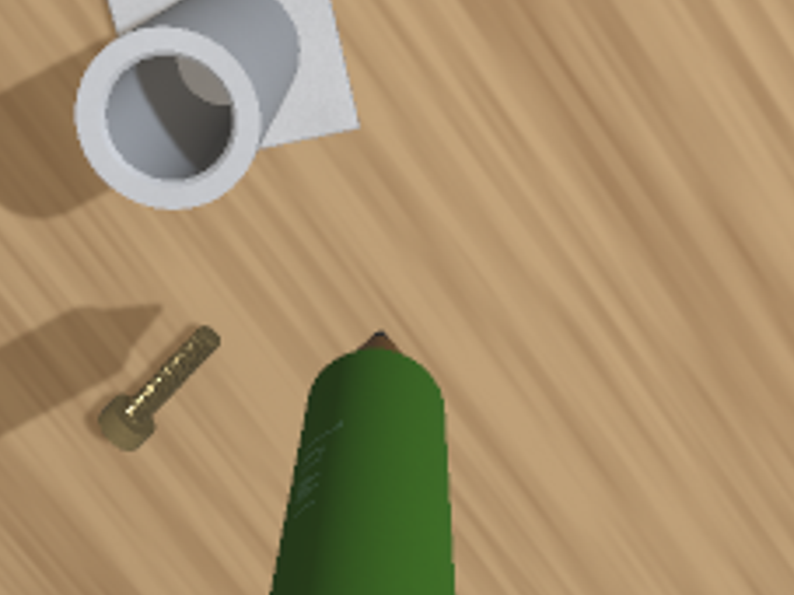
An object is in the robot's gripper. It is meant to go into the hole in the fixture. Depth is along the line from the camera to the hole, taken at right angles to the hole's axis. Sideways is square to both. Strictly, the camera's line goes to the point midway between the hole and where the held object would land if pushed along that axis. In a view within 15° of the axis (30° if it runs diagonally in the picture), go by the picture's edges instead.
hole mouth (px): (167, 120)
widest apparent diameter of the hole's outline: 130 px
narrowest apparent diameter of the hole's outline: 122 px
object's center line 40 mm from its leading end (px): (366, 544)
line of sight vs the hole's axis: 18°
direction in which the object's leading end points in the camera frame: [0.09, -0.27, 0.96]
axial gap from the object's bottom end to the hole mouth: 1.0 cm
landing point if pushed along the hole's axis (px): (382, 303)
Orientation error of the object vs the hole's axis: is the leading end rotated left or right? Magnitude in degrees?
0°
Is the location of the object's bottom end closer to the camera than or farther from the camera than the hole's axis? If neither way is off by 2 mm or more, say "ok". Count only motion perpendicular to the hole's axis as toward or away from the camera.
farther
